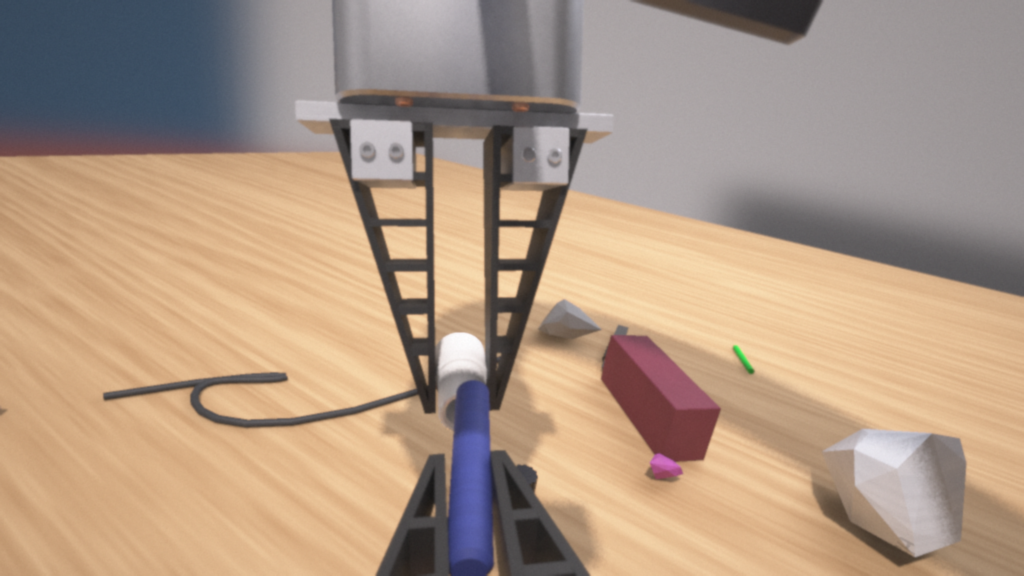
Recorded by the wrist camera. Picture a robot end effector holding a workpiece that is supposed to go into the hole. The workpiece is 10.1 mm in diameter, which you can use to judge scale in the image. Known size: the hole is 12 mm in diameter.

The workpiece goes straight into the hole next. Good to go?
Not yet. Tilt the workpiece's rear end 5° to the right, pivoting on its leading end. Shift the workpiece 3.3 mm to the left and 9.7 mm away from the viewer. Then slide it straight in.
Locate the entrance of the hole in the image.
[464, 413]
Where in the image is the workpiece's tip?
[472, 390]
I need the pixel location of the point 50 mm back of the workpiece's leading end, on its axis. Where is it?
[470, 527]
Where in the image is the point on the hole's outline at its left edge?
[445, 415]
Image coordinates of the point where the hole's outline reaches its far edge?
[465, 427]
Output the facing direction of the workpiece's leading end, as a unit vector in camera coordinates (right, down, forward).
[-0.07, -0.41, 0.91]
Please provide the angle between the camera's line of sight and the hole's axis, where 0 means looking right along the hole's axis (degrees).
39°
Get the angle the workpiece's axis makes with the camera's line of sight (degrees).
36°
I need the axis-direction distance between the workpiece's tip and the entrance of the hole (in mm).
1.9 mm
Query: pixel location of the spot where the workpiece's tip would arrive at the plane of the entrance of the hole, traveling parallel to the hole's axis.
[472, 387]
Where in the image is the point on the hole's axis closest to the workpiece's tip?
[464, 417]
